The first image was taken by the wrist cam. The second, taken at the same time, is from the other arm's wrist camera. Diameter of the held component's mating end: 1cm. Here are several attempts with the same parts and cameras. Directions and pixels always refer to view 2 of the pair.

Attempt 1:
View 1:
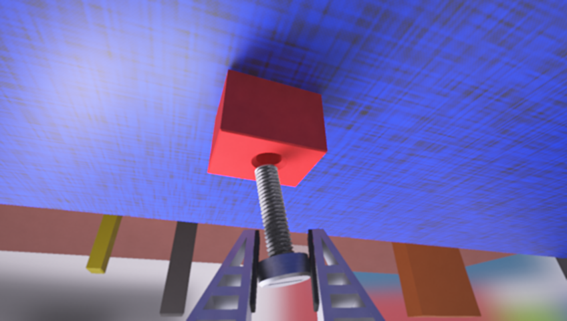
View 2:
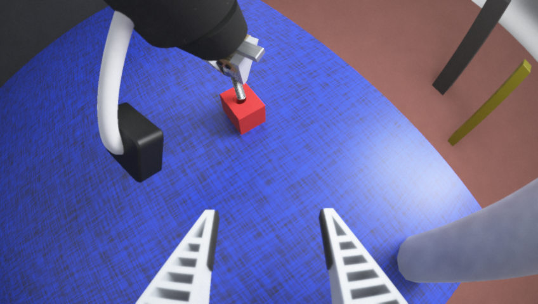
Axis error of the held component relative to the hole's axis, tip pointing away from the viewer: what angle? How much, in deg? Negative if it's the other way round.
-7.5
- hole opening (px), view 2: [239, 99]

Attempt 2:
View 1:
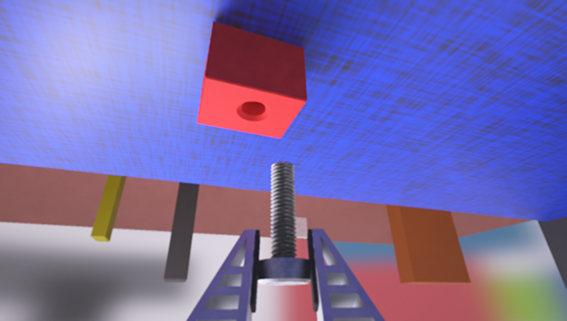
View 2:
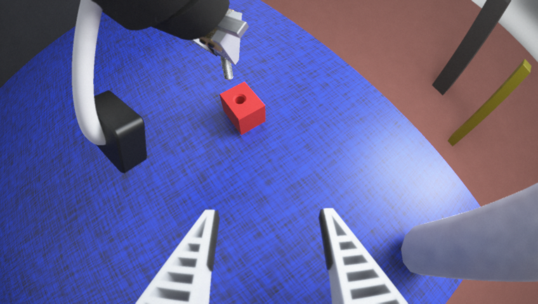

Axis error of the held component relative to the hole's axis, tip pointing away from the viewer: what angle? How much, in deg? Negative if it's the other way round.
0.0
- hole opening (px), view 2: [239, 99]

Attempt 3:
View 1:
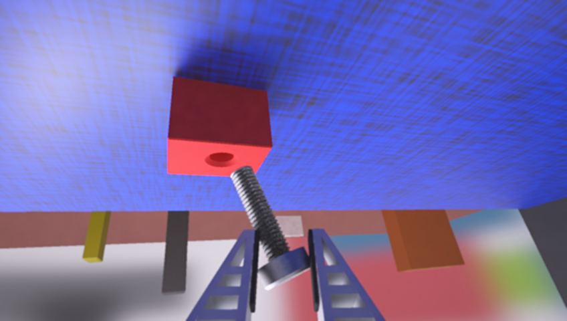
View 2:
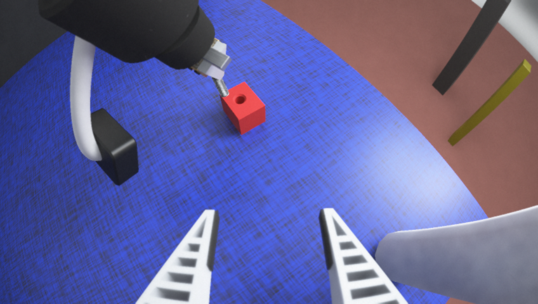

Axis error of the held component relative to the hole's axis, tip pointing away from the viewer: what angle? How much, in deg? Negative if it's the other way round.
-15.9
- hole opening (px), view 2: [239, 99]

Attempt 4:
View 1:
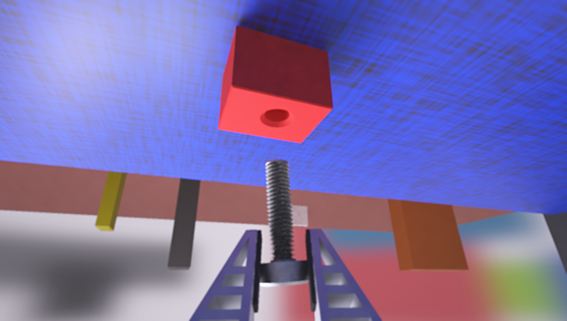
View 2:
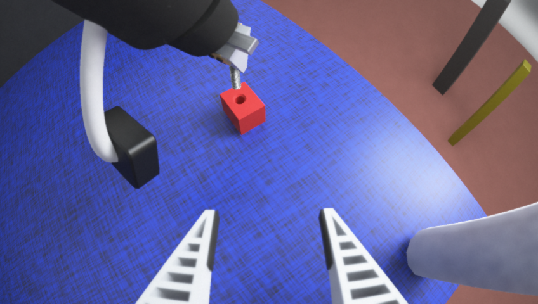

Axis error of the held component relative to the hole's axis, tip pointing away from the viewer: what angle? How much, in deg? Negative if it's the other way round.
-5.6
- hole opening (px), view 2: [239, 99]

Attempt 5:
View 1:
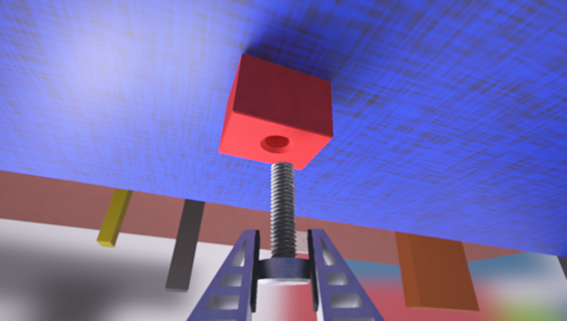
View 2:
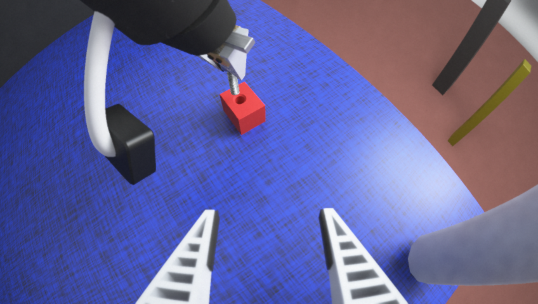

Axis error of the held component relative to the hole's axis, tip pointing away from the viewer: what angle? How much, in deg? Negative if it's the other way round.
-4.1
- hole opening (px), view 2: [239, 99]
